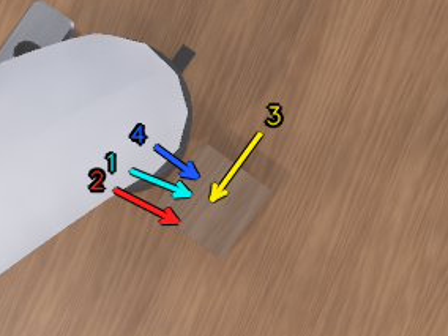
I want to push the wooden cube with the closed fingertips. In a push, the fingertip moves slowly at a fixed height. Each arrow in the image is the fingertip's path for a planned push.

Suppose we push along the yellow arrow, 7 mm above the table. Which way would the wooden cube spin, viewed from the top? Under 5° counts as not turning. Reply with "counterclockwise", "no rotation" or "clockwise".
no rotation
